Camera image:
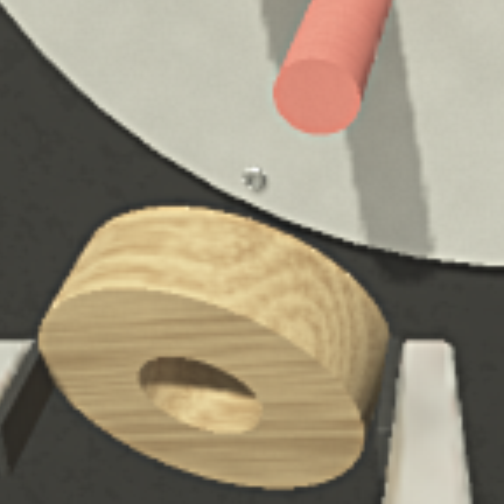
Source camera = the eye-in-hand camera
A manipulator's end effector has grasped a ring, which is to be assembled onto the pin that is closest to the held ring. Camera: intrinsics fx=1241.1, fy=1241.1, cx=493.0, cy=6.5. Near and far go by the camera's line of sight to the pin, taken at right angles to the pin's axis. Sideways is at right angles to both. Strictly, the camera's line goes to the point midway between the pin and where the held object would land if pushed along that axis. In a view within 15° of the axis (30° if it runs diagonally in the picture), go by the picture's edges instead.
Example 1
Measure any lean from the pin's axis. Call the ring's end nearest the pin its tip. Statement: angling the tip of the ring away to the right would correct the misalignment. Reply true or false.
false
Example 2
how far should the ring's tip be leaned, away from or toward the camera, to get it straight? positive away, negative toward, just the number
+17.8°
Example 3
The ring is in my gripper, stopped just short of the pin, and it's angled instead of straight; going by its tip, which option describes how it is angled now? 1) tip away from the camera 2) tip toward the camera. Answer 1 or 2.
2
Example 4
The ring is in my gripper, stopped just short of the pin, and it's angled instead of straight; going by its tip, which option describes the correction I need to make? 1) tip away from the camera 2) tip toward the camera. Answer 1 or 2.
1
